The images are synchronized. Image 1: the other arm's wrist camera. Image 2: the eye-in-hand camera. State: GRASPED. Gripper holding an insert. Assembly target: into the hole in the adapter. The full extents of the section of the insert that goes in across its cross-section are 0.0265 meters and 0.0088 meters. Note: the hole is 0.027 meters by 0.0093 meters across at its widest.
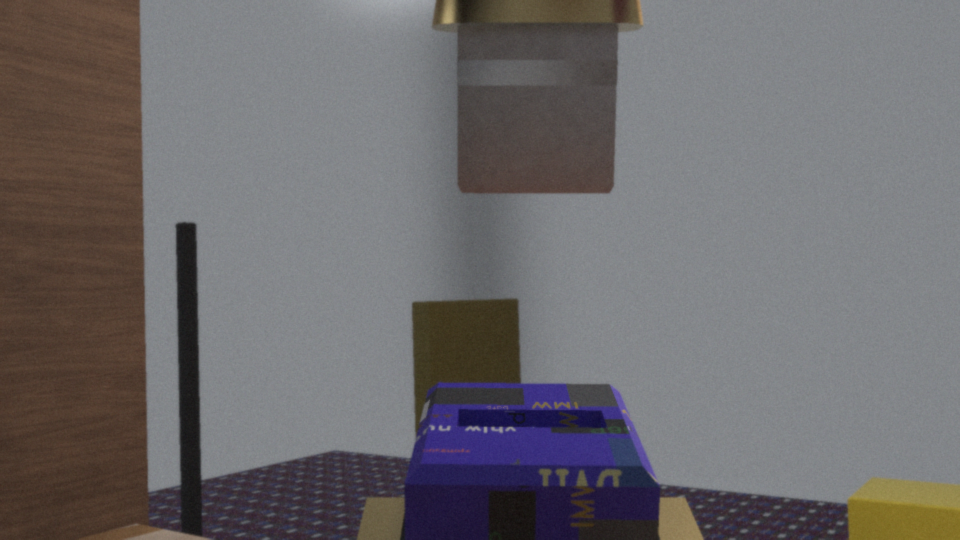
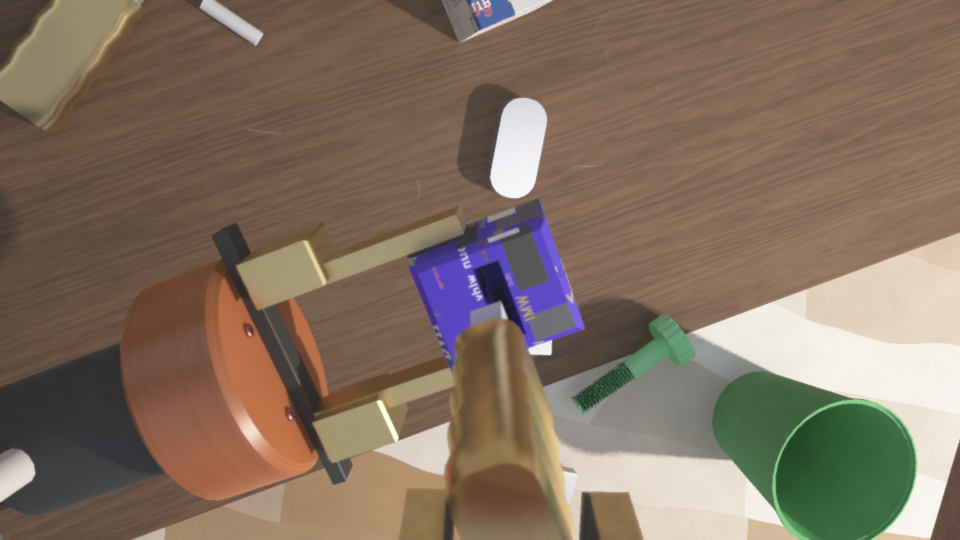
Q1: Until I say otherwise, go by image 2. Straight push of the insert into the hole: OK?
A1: Yes. It's lined up and straight, so slide it straight in.
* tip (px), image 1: (534, 191)
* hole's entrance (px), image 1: (530, 418)
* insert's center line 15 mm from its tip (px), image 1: (535, 104)
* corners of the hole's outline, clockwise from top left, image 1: (458, 409), (601, 410), (607, 427), (456, 426)
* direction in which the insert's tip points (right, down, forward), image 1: [0.00, 0.98, 0.17]
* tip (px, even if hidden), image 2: (502, 346)
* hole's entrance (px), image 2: (499, 302)
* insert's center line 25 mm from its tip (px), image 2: (504, 381)
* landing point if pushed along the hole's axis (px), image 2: (499, 302)
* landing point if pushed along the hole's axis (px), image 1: (531, 418)
